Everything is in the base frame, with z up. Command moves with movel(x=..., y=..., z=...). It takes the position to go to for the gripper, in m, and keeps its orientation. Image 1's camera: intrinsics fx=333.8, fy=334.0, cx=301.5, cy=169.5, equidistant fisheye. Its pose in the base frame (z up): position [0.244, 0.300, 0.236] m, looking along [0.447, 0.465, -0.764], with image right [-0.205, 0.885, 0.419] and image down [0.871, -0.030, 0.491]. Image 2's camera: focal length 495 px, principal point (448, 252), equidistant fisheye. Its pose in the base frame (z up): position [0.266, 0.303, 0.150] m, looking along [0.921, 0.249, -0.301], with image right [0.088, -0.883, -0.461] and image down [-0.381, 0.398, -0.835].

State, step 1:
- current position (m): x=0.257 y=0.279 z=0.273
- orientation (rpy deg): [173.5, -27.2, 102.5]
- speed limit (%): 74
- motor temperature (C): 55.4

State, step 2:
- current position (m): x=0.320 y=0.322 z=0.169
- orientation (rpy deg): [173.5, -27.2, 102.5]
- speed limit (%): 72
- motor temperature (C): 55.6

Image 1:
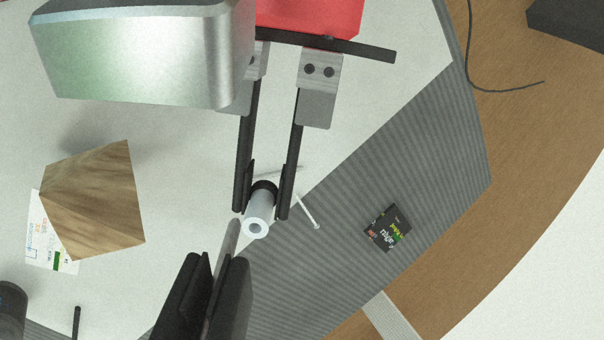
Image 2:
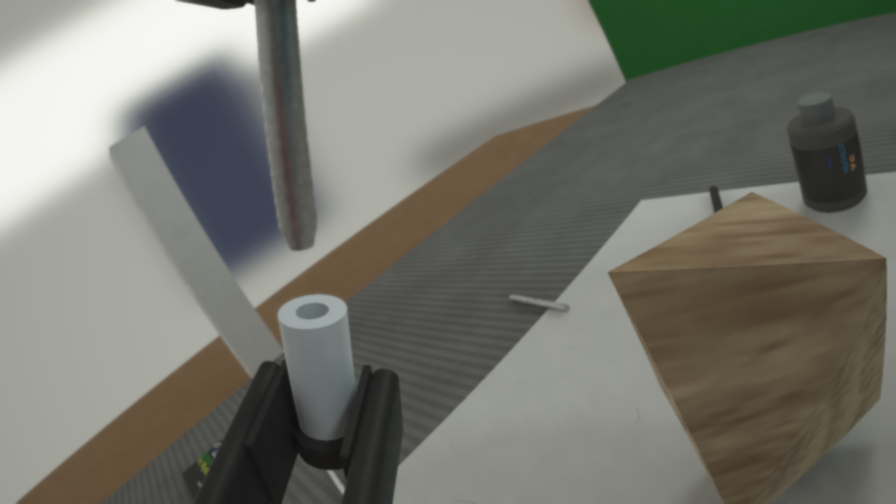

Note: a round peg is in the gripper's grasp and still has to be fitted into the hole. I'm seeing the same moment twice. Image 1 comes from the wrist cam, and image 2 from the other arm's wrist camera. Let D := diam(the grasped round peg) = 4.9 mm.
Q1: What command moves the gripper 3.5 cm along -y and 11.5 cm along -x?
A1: movel(x=0.205, y=0.287, z=0.169)
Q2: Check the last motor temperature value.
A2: 55.6 C
